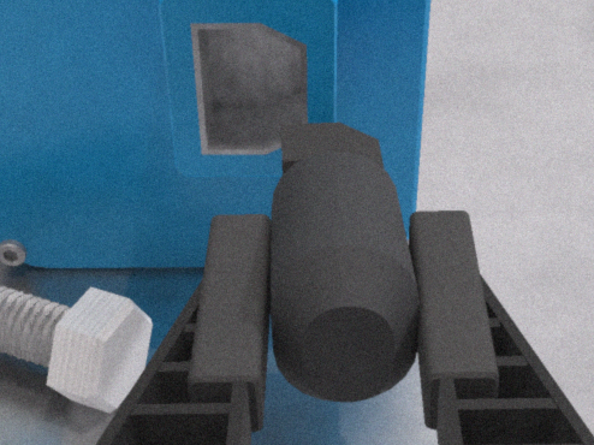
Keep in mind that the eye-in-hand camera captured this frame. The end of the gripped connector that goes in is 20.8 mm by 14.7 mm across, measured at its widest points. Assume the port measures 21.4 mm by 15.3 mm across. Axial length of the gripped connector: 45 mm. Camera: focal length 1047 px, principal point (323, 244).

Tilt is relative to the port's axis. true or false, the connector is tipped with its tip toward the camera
false
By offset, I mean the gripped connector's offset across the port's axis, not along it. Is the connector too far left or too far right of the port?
right
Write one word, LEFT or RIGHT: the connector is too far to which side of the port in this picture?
RIGHT
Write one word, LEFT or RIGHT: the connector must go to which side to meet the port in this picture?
LEFT
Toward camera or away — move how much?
11.2 mm toward the camera.
